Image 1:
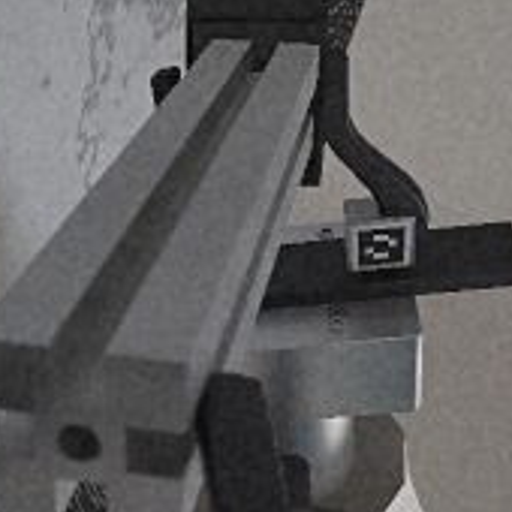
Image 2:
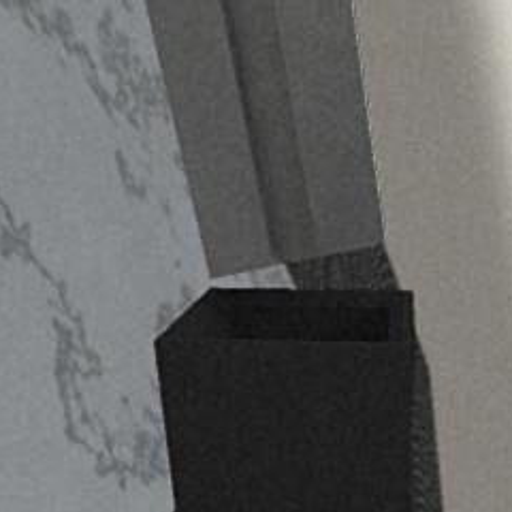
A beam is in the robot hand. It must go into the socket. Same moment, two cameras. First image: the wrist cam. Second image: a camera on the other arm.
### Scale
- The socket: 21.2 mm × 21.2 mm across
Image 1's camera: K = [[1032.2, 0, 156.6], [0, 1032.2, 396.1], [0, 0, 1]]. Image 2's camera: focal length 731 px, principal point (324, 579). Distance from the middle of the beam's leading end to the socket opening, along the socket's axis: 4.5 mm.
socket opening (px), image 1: (259, 125)
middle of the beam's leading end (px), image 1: (263, 95)
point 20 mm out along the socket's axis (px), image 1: (264, 171)
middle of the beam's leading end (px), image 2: (307, 258)
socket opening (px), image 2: (298, 312)
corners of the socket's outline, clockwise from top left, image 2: (227, 292), (390, 294), (388, 338), (187, 334)
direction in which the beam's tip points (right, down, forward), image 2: [0.19, 0.90, 0.41]
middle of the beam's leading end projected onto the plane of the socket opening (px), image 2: (307, 297)
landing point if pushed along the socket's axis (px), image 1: (261, 86)
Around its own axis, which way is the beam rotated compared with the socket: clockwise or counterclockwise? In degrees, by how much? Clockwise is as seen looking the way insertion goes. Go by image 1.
0°
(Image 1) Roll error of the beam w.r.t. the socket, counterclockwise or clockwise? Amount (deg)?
0°
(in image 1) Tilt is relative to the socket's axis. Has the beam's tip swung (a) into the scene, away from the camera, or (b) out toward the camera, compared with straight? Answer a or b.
a
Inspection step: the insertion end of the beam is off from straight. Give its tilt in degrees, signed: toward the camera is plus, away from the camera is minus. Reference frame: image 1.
-9°
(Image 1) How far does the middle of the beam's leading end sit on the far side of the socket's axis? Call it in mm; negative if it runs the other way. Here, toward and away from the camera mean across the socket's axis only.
-8.1
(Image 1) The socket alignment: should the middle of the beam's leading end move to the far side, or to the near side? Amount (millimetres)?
8.1 mm to the far side
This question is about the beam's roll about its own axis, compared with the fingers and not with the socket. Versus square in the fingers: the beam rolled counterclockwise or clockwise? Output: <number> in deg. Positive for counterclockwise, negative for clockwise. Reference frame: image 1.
-2
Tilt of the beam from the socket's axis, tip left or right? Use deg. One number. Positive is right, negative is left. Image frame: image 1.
+10
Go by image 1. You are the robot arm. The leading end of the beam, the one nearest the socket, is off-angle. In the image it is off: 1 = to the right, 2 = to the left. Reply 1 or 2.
1
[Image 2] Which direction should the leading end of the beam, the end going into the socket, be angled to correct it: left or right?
left
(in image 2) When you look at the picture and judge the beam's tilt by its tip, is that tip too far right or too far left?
The tip is too far right.
